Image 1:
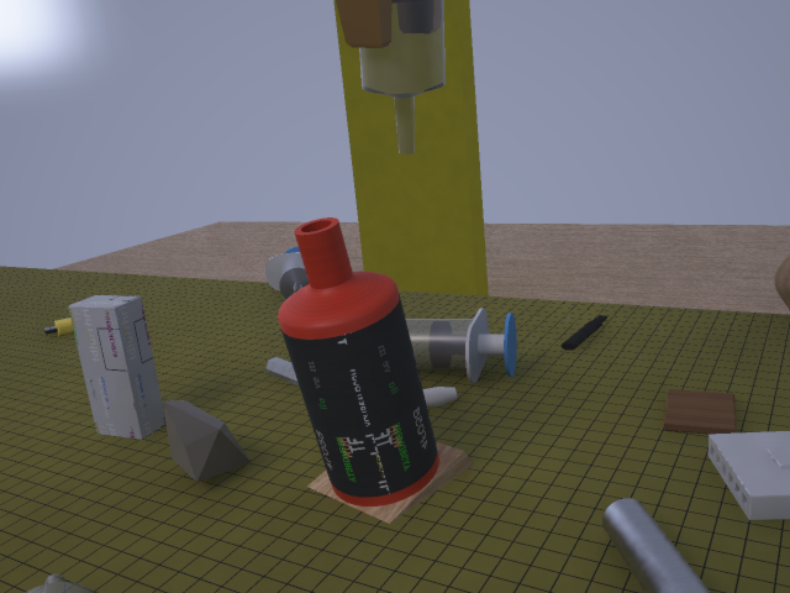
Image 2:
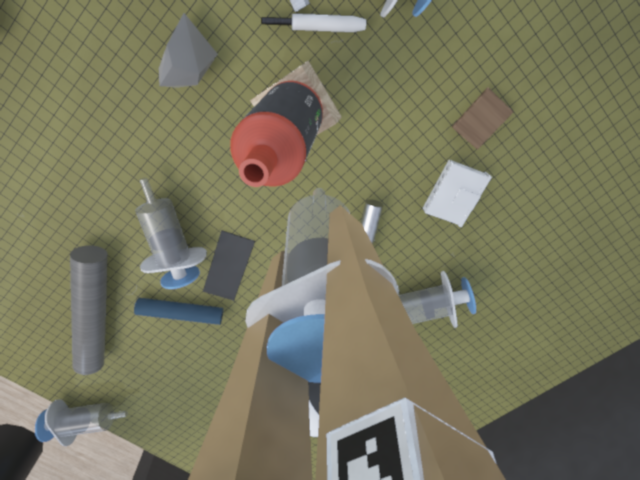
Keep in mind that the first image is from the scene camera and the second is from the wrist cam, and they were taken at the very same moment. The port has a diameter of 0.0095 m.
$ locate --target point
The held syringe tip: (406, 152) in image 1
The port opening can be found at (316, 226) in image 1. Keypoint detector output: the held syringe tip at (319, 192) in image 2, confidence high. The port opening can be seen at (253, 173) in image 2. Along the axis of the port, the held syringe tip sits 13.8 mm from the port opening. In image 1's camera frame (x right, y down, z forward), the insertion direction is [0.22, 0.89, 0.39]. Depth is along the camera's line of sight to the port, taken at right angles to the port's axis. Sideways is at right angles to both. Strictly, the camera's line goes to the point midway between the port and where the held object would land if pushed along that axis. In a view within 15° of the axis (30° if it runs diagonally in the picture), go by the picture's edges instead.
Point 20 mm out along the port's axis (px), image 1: (298, 161)
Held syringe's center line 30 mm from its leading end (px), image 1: (401, 47)
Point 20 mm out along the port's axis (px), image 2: (240, 193)
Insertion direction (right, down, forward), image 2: [0.14, -0.56, 0.82]
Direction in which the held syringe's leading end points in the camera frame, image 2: [-0.01, -0.64, 0.77]
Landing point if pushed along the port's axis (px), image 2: (323, 178)
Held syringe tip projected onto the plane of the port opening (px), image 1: (416, 196)
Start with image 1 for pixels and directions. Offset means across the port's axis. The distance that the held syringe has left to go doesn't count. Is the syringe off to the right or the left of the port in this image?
The right
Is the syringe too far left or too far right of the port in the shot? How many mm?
Right, 31.7 mm
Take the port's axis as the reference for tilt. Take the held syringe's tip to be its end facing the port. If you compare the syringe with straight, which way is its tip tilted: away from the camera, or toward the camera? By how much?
Away from the camera, 4 degrees
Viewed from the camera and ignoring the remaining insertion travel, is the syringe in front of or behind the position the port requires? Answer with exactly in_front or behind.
behind
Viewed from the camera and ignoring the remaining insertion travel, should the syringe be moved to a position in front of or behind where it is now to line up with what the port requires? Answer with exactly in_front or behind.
in_front
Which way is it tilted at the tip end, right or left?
left
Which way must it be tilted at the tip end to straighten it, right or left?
right
